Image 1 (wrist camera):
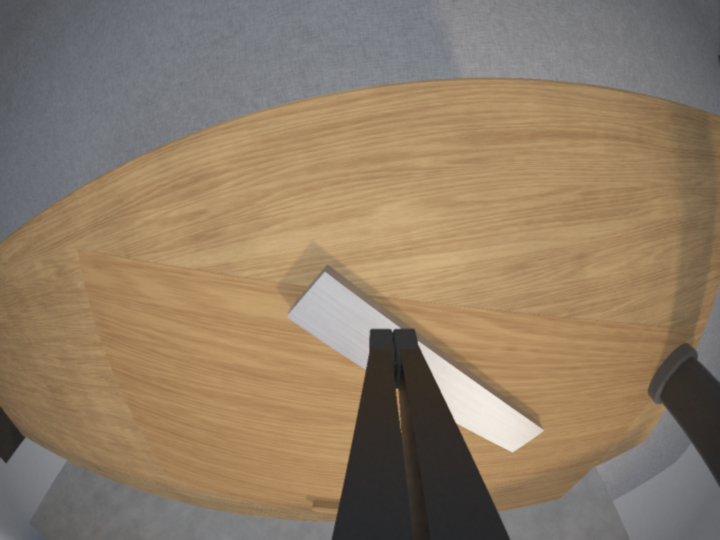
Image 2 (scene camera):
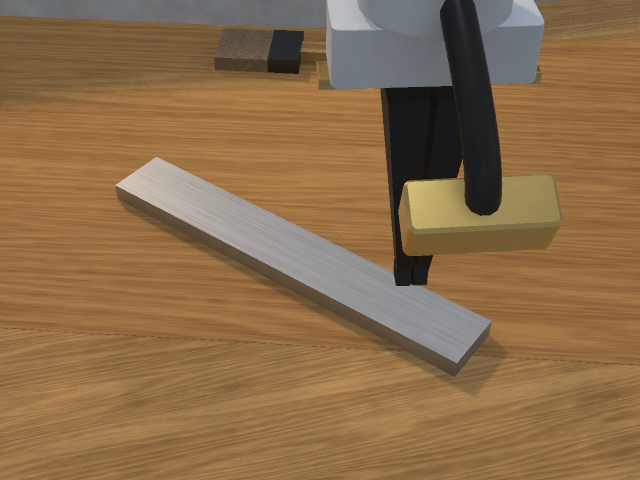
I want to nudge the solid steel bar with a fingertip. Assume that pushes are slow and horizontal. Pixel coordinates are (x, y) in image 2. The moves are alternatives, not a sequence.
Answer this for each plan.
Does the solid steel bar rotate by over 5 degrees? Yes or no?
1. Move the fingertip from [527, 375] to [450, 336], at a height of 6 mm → No
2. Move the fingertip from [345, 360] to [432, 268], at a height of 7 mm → Yes
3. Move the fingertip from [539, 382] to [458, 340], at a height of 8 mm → No
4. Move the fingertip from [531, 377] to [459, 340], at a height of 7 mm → No
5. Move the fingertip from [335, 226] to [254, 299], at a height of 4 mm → Yes
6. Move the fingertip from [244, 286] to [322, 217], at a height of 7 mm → Yes
